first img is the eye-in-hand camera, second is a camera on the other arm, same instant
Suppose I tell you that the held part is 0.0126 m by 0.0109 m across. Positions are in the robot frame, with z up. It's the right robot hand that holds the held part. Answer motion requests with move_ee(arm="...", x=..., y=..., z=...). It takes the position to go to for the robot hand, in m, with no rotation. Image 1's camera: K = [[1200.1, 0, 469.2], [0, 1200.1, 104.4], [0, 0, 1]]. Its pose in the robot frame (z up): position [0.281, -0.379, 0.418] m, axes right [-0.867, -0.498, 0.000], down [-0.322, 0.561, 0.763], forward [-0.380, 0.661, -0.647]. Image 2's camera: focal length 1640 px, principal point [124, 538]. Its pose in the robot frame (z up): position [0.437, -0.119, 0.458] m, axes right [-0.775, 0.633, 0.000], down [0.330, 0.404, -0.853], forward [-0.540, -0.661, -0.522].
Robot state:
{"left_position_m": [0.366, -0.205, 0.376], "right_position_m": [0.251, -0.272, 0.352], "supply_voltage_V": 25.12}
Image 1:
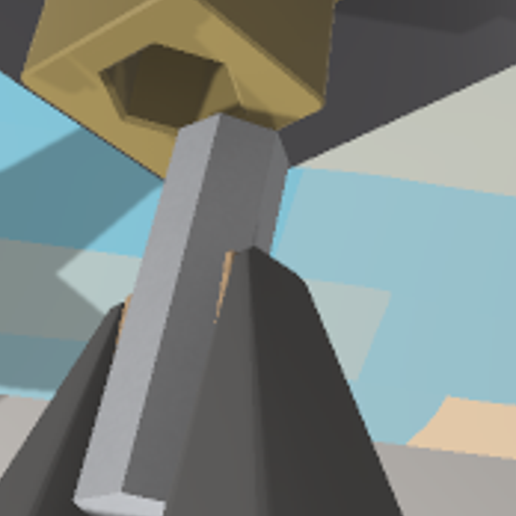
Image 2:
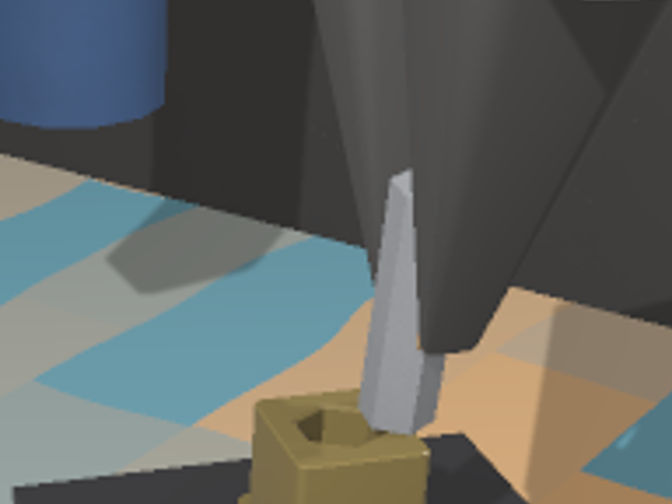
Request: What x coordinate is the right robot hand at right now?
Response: 0.251 m
